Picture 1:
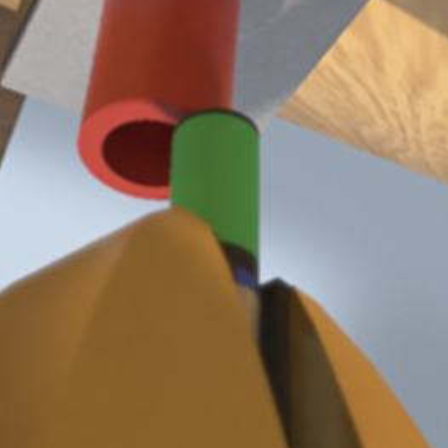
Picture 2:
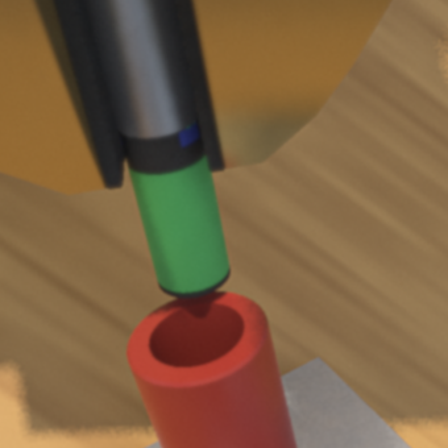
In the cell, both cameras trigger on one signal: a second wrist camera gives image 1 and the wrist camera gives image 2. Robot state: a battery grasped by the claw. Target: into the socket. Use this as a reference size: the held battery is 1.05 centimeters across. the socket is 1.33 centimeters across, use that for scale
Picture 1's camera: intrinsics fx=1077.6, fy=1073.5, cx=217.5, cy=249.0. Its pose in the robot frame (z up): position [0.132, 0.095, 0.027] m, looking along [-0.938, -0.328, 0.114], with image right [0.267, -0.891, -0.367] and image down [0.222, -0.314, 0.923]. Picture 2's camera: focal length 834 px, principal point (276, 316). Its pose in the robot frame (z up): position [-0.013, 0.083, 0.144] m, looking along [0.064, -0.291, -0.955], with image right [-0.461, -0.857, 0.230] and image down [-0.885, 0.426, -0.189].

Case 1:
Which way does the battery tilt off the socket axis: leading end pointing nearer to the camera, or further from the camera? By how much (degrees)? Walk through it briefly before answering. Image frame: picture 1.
Leading end at (216, 133)
10 mm back along its center line: (214, 198)
If it were straight, that would be at (211, 197)
The difference has a component of 1.5 px further from the camera
At about 5.41 px/mm, that's 1.5 / 5.41 = 0.3 mm
Its tail end leans asin(0.3 / 10) = 2° that way, so its leading end points nearer to the camera
Final answer: 2° nearer
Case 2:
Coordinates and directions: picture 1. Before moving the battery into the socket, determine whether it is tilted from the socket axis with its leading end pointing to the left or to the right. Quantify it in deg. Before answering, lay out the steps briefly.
Leading end at (216, 133)
10 mm back along its center line: (214, 198)
If it were straight, that would be at (211, 197)
The difference has a component of 3.6 px to the right
At about 8.57 px/mm, that's 3.6 / 8.57 = 0.4 mm
Its tail end leans asin(0.4 / 10) = 2° that way, so its leading end points to the left
Final answer: 2° left
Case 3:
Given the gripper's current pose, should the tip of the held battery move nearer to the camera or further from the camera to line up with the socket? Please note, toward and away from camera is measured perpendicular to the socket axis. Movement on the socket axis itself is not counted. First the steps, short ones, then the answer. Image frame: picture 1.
Picture 1: leading end at (216, 133), socket at (152, 154)
Picture 2: leading end at (194, 278), socket at (196, 334)
Let g be the gap along the axis, d the offset away from picture 1's camera, and s the offset to the right in picture 1
s ≈ 7.7 mm
In picture 1 it looks -3.6 mm out along the axis: 0.75 g + 0.66 d - 0.02 s = -3.6
In picture 2 it looks 7.7 mm out along the axis: 0.79 g - 0.5 d + 0.36 s = 7.7
Solving: g = 1.7 mm, d = -7.2 mm
Final answer: further
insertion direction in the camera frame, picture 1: [0.06, -0.80, 0.59]
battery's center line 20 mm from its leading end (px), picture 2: (166, 152)
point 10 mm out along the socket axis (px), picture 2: (178, 274)
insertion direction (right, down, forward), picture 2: [0.17, 0.77, 0.62]
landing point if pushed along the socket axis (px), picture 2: (197, 287)
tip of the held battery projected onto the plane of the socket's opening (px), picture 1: (217, 123)
